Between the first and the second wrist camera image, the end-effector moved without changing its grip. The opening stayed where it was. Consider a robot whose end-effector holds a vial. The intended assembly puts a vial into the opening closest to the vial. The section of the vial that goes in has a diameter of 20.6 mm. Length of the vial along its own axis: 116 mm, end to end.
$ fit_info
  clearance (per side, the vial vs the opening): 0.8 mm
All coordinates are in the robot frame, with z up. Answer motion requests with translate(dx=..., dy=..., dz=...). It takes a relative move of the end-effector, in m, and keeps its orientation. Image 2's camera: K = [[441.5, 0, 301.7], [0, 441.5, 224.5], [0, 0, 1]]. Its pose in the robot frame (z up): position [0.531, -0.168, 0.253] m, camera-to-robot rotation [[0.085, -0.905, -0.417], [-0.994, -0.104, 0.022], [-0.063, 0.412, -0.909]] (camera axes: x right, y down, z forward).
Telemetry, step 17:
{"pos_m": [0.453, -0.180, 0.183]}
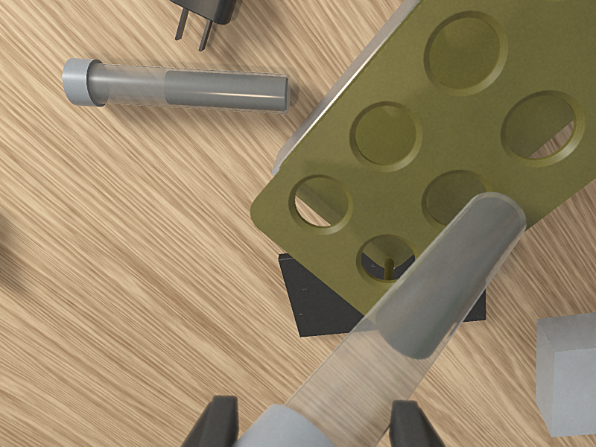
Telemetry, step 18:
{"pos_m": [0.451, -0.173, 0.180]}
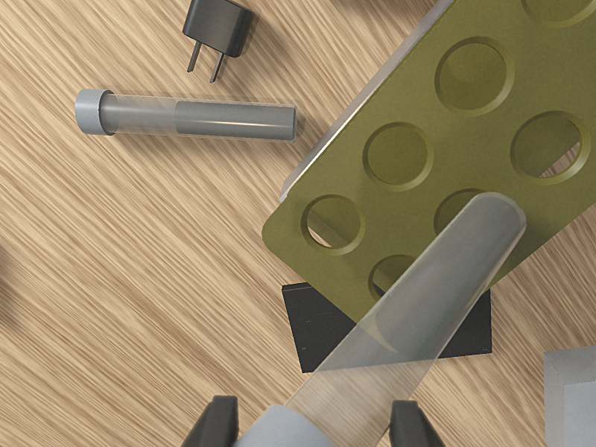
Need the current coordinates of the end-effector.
[0.451, -0.173, 0.180]
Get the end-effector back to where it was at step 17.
translate(dx=0.002, dy=-0.007, dz=0.003)
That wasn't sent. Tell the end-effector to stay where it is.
translate(dx=0.000, dy=0.000, dz=0.000)
